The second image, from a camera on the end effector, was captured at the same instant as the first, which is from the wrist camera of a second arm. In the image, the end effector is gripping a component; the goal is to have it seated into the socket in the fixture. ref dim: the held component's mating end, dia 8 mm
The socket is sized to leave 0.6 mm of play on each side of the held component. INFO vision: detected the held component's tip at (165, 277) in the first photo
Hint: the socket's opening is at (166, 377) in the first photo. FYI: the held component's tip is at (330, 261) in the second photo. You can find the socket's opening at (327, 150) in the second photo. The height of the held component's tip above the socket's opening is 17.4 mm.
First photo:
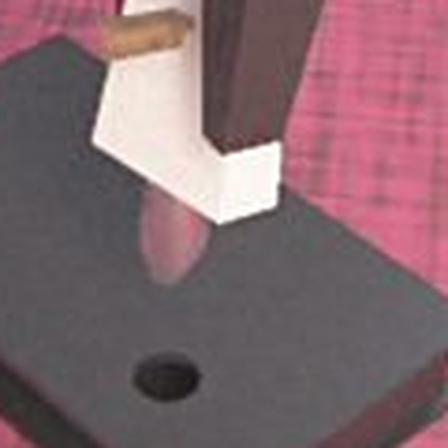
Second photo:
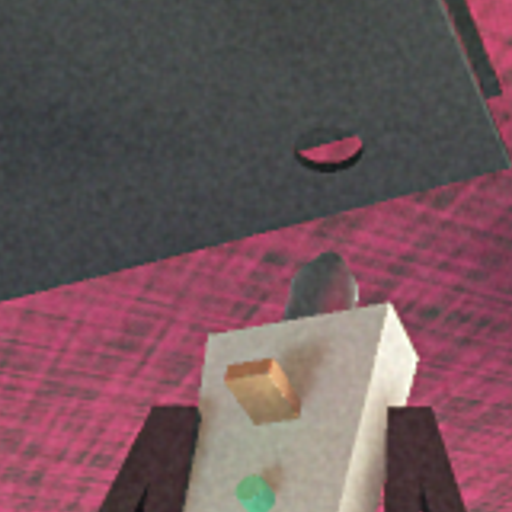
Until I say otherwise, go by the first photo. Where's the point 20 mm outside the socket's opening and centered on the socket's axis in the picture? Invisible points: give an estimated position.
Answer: (166, 260)

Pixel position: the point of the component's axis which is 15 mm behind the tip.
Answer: (184, 163)

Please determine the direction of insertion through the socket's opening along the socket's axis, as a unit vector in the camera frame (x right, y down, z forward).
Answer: [-0.01, 0.59, 0.81]

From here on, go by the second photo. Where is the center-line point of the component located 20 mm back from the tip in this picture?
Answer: (303, 390)

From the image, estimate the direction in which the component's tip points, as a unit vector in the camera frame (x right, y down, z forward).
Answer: [0.08, -0.71, 0.70]

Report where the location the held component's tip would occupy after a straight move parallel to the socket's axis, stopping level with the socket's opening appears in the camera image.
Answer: (328, 151)

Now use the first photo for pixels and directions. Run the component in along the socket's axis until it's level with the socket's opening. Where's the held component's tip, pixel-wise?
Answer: (165, 377)

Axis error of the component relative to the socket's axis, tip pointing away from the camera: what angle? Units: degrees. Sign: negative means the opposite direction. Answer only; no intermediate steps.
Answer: -12

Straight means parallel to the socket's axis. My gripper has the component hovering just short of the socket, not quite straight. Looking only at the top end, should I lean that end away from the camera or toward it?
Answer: Toward the camera.

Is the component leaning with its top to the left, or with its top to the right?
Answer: Top to the right

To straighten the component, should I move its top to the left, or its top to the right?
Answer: Top to the left

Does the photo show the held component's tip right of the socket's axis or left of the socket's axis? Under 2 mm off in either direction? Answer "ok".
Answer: ok

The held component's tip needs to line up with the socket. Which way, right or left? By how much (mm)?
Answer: 0.1 mm right
